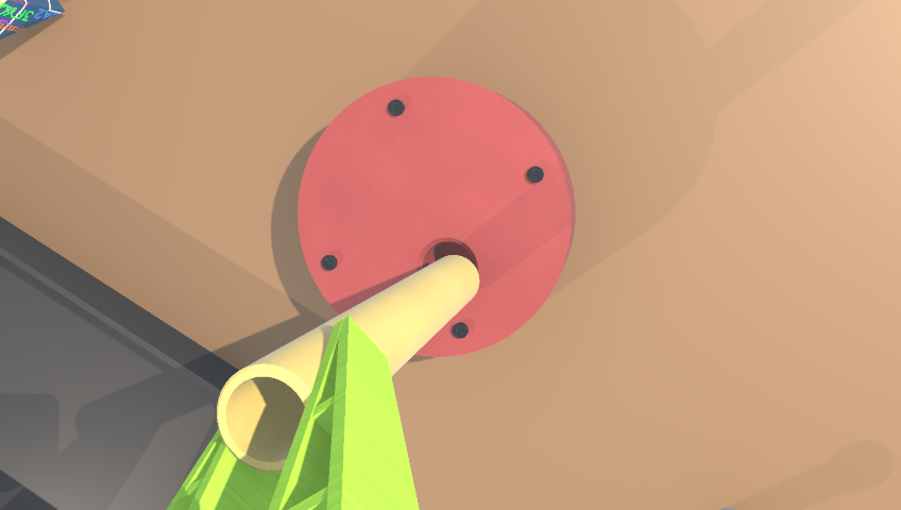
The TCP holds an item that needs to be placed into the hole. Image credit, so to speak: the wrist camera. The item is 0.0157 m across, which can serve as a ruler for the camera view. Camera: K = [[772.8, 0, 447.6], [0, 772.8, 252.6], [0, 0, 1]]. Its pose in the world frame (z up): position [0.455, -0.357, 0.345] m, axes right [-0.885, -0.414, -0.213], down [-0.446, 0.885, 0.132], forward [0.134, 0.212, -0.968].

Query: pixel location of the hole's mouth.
(447, 268)

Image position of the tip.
(454, 280)

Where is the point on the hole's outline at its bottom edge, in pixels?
(447, 294)

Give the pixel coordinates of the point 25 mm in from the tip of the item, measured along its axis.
(435, 293)

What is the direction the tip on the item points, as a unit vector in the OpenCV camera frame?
[0.21, -0.11, 0.97]

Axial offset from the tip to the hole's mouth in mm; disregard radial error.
3 mm

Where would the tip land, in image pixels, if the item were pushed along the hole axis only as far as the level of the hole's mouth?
(456, 278)

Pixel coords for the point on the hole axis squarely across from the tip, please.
(444, 269)

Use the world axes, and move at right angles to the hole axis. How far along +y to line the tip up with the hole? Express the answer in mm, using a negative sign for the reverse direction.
-2

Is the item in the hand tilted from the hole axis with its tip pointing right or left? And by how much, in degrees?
0.3° left

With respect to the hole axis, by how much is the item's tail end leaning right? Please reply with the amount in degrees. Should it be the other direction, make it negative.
0.3

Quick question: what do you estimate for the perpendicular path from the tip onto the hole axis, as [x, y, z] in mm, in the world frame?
[3.9, -1.6, 0.0]

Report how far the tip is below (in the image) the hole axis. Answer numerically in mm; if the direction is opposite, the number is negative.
3

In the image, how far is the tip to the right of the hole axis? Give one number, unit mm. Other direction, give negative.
3

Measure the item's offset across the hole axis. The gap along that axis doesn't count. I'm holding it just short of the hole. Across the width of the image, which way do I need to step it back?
To the left.

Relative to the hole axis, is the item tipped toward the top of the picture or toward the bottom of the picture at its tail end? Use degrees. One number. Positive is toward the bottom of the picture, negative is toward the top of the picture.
-1.1

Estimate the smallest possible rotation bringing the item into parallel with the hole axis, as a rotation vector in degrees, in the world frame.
[-1, 0, 0]
